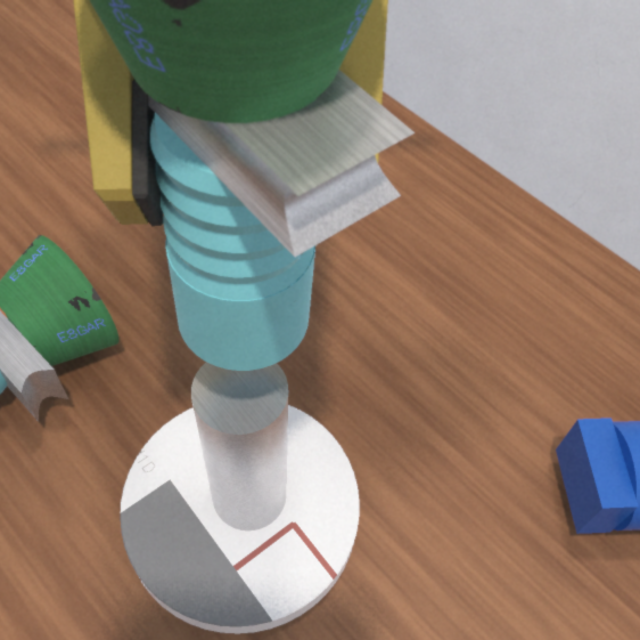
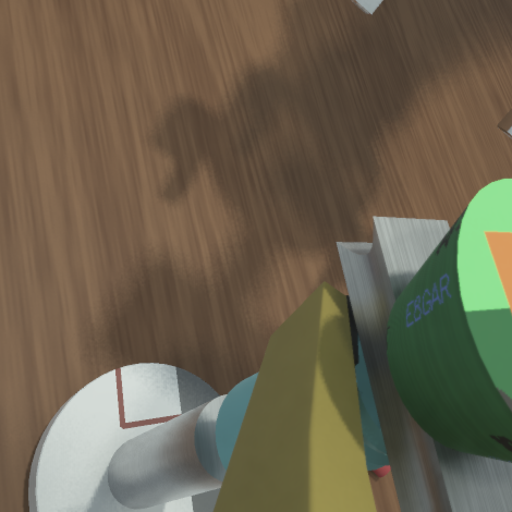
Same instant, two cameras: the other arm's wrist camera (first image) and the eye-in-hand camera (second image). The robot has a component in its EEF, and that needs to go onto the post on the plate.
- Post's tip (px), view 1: (239, 390)
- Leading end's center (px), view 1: (243, 315)
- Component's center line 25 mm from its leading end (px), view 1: (241, 236)
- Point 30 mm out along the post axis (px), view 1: (233, 316)
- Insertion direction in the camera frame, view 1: [-0.03, 0.55, 0.83]
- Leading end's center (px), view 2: (268, 433)
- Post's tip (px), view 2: (233, 437)
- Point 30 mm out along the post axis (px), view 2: (294, 414)
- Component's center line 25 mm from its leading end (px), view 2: (326, 410)
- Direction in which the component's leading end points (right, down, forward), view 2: [-0.58, 0.45, 0.68]
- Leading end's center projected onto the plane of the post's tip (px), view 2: (221, 450)
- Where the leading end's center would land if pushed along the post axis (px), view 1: (247, 373)

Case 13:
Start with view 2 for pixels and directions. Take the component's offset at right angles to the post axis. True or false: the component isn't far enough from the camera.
True

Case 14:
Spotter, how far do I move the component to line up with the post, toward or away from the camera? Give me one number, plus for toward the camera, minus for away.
-4 mm

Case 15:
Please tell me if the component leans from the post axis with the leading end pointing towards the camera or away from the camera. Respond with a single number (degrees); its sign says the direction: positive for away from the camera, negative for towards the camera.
1

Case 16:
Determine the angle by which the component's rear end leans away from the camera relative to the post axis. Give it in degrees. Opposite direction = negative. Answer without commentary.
-1

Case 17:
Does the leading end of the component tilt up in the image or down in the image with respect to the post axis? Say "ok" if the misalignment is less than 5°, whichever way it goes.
ok
